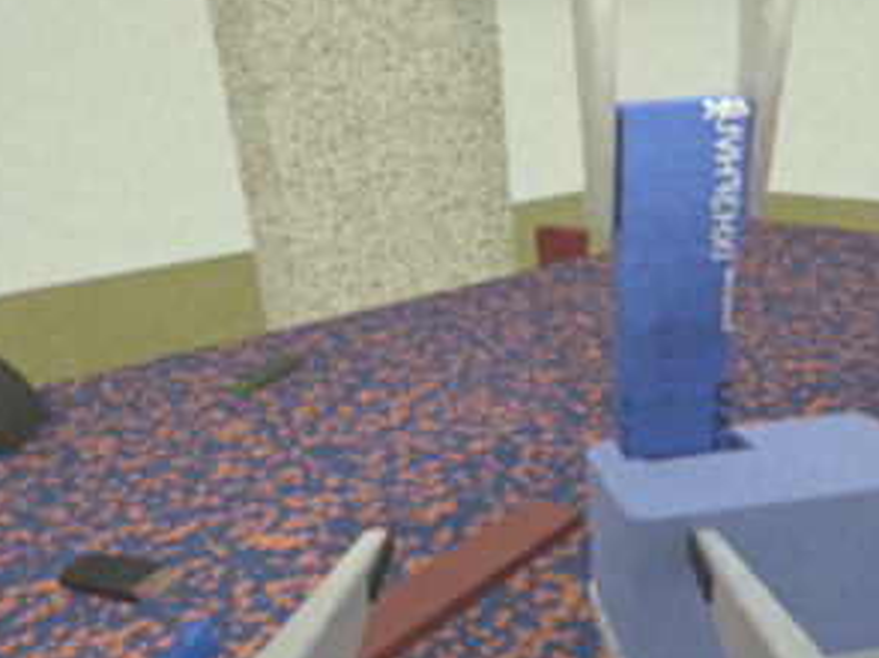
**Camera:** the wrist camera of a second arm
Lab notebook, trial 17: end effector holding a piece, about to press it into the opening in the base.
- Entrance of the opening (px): (692, 446)
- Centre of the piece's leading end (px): (670, 445)
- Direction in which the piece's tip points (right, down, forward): [0.04, 0.90, 0.44]
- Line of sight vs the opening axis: 70.1°
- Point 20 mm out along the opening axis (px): (691, 377)
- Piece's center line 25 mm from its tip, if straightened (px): (667, 356)
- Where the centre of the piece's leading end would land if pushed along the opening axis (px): (670, 454)
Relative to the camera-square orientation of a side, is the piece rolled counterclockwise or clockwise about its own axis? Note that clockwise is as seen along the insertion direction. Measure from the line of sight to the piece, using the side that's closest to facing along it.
Counterclockwise
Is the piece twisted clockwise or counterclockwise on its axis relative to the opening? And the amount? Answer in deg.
0.0°
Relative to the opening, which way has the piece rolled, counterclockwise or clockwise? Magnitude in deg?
0.0°
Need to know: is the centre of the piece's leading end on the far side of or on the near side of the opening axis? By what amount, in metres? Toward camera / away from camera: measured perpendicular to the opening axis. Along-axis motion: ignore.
Can't tell exactly from this view: probably between 0.0080 m to the near side and 0.0030 m to the far side. I'd look again from closer, or from another side.
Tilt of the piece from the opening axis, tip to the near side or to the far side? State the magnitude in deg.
6.9° to the far side
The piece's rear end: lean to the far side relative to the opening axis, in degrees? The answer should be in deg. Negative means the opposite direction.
-6.9
